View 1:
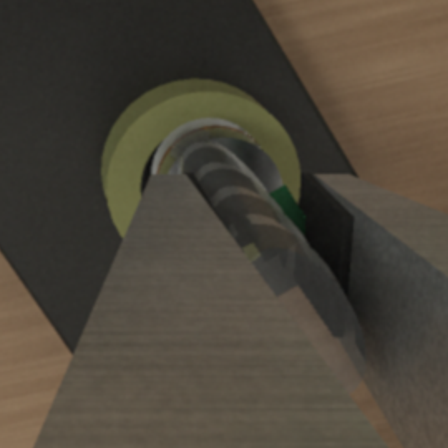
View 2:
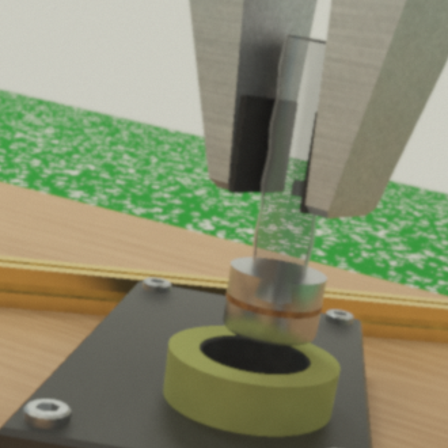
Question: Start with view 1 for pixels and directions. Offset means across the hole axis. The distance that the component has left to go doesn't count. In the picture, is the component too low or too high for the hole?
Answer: It's too high in the picture.

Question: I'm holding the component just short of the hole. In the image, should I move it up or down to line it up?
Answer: down
